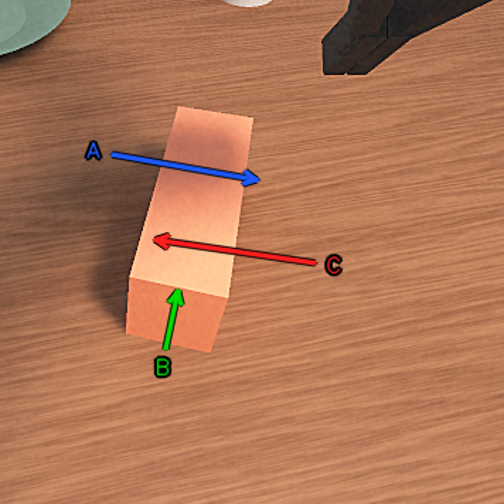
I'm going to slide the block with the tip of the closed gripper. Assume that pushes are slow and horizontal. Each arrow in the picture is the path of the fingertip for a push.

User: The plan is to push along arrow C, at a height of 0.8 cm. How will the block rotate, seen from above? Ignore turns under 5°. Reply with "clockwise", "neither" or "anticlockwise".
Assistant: clockwise
